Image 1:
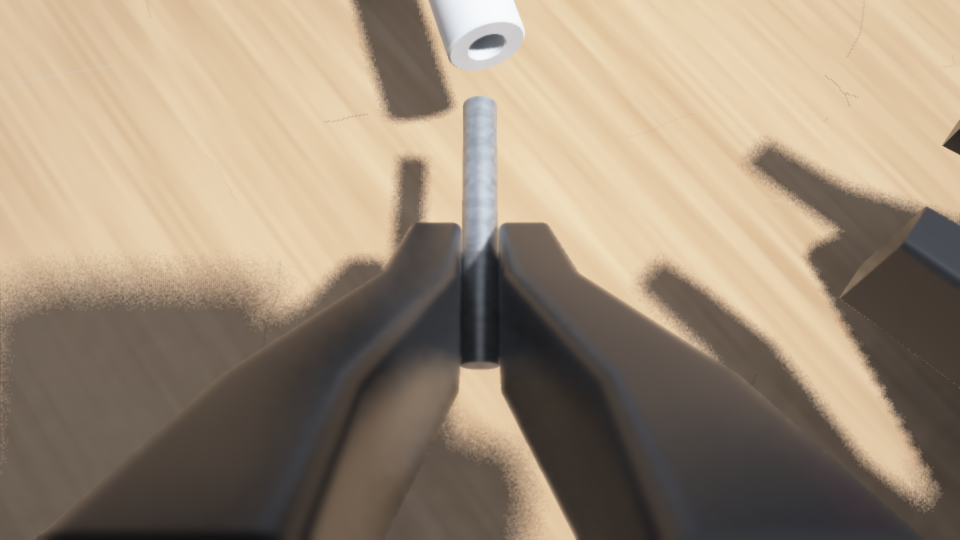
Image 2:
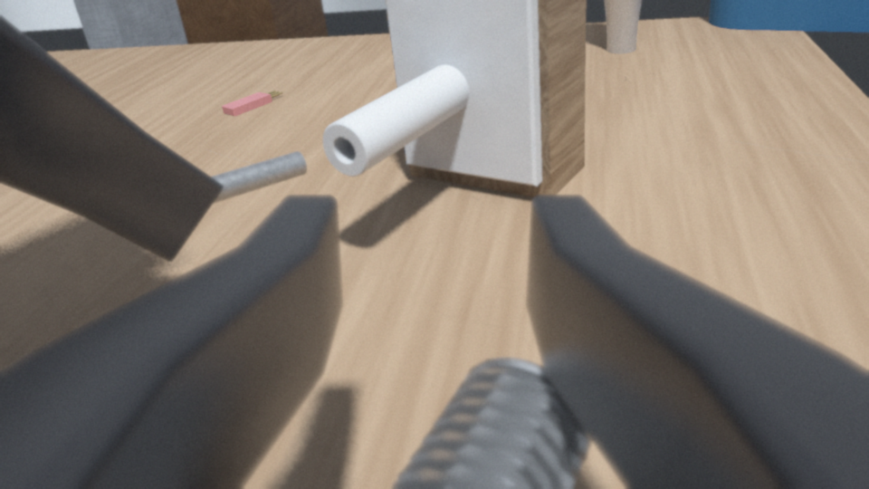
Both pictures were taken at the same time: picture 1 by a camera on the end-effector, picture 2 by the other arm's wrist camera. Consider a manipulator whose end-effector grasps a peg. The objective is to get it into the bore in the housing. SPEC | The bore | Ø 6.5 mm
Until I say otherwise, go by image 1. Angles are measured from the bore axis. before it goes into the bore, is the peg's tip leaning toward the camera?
no
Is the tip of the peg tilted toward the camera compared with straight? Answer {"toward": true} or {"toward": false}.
{"toward": false}
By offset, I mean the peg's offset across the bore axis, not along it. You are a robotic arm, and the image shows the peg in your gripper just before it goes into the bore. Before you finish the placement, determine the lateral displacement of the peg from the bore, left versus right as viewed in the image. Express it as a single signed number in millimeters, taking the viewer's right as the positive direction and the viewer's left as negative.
-4.3 mm
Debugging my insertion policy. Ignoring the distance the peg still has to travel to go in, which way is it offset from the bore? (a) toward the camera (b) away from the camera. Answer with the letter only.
a
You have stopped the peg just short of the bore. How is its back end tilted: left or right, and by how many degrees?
Left, 16°
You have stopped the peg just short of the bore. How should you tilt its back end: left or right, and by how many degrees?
Right, 16°
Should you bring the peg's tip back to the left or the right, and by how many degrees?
The left, 16°
